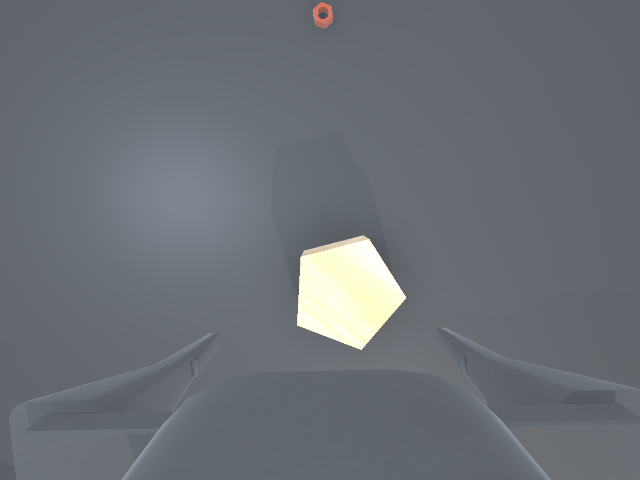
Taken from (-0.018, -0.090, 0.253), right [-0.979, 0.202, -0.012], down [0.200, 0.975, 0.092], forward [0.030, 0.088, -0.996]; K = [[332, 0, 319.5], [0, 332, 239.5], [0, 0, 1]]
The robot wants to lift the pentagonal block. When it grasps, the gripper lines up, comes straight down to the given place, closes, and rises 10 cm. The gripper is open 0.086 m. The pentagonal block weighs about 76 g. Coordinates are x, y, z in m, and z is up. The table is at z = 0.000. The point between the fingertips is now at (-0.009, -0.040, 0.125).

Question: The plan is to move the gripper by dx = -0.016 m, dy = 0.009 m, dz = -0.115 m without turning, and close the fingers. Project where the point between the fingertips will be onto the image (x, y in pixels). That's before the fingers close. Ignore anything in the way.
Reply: (349, 284)

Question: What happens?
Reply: It's held firmly, and lifts cleanly.
